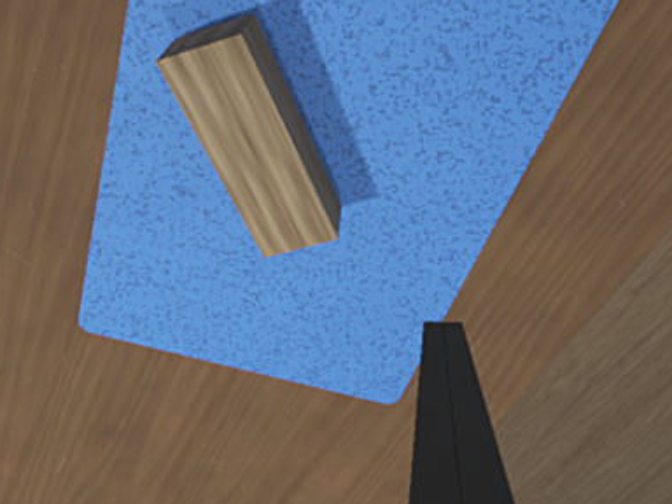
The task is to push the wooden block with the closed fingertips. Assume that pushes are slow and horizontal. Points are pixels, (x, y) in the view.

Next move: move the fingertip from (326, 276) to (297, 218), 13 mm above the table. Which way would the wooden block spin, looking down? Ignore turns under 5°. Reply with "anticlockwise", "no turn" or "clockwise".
no turn

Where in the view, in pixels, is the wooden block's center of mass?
(259, 142)

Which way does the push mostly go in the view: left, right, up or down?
up
